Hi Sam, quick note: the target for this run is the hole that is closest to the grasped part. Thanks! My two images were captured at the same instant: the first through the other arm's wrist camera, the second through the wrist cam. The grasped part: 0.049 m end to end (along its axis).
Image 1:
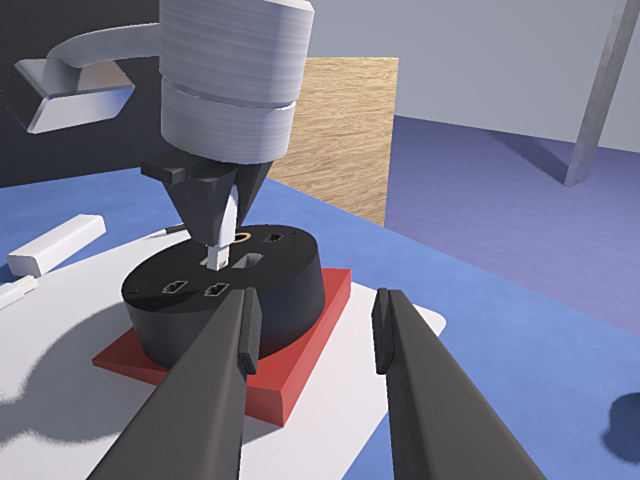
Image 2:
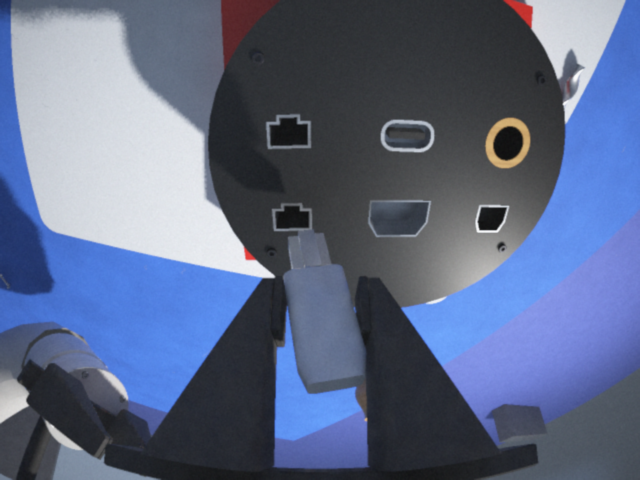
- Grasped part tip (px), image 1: (217, 266)
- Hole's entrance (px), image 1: (217, 289)
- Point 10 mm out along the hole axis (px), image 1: (213, 274)
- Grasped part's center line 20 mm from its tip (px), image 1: (219, 234)
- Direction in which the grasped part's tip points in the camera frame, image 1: [-0.15, 0.94, 0.32]
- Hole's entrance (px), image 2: (292, 219)
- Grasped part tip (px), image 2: (305, 241)
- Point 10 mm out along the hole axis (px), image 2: (290, 234)
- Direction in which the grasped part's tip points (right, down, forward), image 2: [-0.18, -0.72, 0.67]
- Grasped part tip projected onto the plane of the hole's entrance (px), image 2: (306, 221)
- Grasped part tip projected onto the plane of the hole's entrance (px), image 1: (222, 285)

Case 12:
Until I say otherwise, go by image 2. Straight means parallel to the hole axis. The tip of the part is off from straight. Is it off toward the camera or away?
toward

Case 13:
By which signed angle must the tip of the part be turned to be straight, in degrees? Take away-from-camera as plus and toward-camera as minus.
+14°

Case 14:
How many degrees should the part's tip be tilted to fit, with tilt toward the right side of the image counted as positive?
10°

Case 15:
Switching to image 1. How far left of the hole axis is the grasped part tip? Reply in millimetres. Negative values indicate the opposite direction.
-3.7

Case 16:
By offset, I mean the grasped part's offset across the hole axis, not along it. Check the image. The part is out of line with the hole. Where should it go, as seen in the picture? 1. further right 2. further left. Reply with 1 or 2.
2
